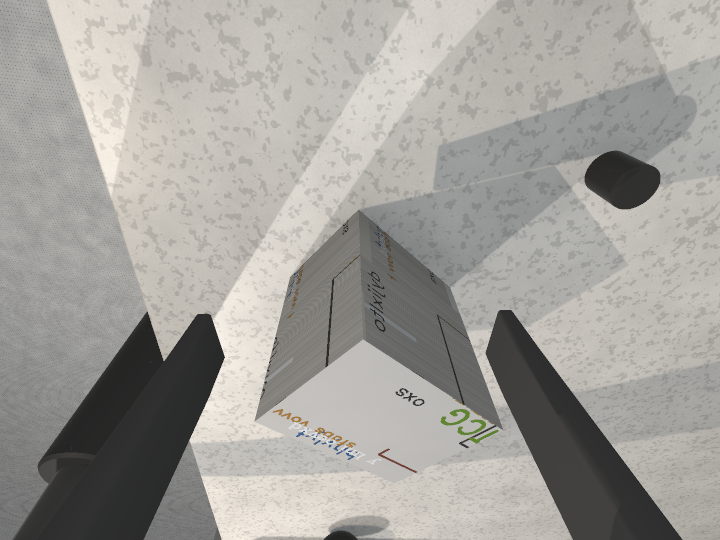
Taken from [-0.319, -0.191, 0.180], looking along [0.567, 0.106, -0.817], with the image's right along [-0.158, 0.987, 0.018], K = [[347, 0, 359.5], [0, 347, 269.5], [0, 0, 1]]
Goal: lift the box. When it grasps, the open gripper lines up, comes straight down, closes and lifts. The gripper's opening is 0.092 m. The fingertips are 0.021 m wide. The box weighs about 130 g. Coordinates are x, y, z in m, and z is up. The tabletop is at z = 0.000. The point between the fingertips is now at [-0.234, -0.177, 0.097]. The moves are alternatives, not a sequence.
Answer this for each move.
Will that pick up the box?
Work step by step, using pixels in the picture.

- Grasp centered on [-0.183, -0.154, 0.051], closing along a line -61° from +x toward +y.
Open fingertips: [305, 365] and [469, 322]
Their height above the table: 0.051 m
Way in: clear.
The fingers overlap it by 0.048 m from their tips.
Width at the pads: 0.081 m
Once gripped, the pads press on it about 20° from head-on.
Weight: about 130 g
Center of mass: [375, 338], 0.004 m horizontally from the middle of where it's gripped
The pads can hold that.
Answer: Yes

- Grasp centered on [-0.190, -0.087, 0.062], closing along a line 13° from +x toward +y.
Open fingertips: [533, 294] and [499, 413]
Their height above the table: 0.062 m
Way in: clear.
Between the pads: nothing. They close 0.008 m to the side of it.
Answer: No

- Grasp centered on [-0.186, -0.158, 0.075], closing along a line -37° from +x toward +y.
Open fingertips: [314, 418] and [460, 329]
Their height above the table: 0.075 m
Way in: clear.
The fingers overlap it by 0.024 m from their tips.
Width at the pads: 0.064 m
Once gripped, the pads press on it head-on.
Weight: about 130 g
Center of mass: [375, 338], 0.001 m horizontally from the middle of where it's gripped
The pads can hold that.
Answer: Yes

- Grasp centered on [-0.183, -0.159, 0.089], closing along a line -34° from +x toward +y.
Open fingertips: [312, 448] and [462, 356]
Their height above the table: 0.089 m
Way in: clear.
The fingers overlap it by 0.010 m from their tips.
Width at the pads: 0.064 m
Once gripped, the pads press on it head-on.
Weight: about 130 g
Center of mass: [375, 338], 0.001 m horizontally from the middle of where it's gripped
The pads can hold that.
Answer: Yes

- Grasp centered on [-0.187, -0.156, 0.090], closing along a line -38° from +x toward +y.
Open fingertips: [315, 443] and [477, 355]
Their height above the table: 0.090 m
Way in: clear.
The fingers overlap it by 0.009 m from their tips.
Width at the pads: 0.064 m
Once gripped, the pads press on it head-on.
Weight: about 130 g
Center of mass: [375, 338], 0.001 m horizontally from the middle of where it's gripped
The pads can hold that.
Answer: Yes

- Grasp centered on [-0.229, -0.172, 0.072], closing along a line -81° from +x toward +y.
Open fingertips: [253, 303] and [479, 301]
Their height above the table: 0.072 m
Way in: clear.
The fingers overlap it by 0.027 m from their tips.
They meet a corner or a slope.
That's too steep for friction to hold.
Answer: No
